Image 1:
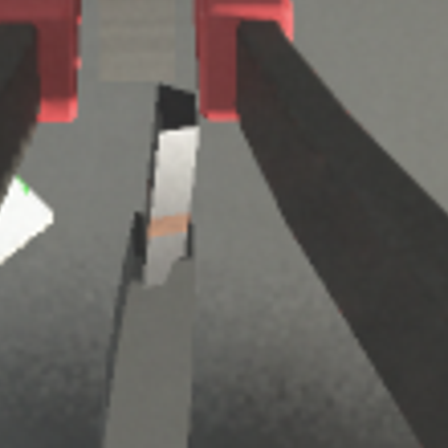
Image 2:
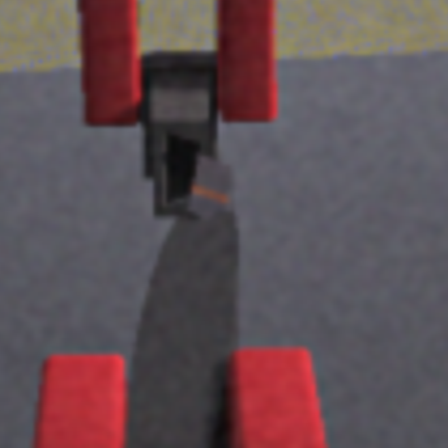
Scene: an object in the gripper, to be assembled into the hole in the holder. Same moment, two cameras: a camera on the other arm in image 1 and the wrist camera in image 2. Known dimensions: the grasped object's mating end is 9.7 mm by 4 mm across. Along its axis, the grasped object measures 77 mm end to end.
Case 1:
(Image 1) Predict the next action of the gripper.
Tilt the object's tail end 5.5 deg to the right, pivoting on its tip. Shift the object 4.1 mm to the left. Then slide it straight in.
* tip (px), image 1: (178, 108)
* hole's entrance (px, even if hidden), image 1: (137, 45)
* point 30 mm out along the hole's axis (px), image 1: (139, 290)
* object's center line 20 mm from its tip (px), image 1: (160, 271)
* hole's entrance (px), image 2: (182, 168)
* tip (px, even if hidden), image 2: (216, 190)
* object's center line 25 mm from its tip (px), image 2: (203, 275)
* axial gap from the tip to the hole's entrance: 7.4 mm
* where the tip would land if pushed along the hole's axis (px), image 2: (214, 167)
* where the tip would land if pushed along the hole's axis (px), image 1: (178, 45)

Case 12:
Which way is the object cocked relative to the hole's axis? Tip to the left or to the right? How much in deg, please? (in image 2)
right, 5.5 deg

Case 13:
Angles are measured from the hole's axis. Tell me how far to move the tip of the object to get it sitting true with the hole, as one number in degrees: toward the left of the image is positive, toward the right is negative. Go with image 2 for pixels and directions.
5.5°
